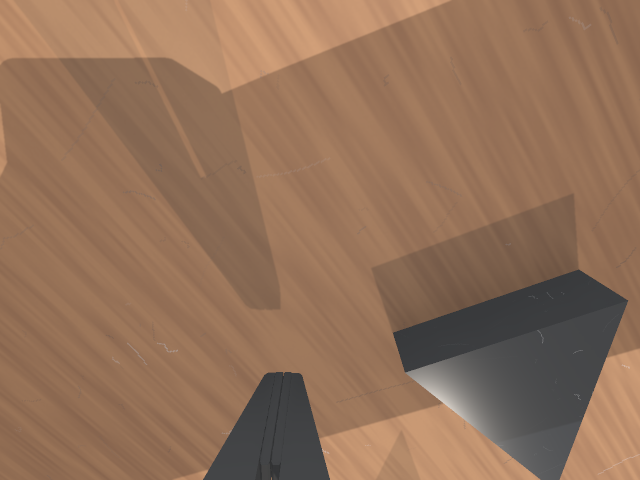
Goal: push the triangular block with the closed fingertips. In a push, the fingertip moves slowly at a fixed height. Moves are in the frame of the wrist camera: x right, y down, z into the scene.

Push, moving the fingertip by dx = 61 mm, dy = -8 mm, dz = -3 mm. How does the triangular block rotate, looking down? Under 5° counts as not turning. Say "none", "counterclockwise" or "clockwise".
clockwise

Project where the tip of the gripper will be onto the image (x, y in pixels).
[499, 357]

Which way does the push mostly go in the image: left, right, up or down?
right

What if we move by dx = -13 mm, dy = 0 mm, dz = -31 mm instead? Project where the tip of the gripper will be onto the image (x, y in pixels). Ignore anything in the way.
[207, 436]

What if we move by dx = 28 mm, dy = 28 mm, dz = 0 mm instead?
[382, 478]
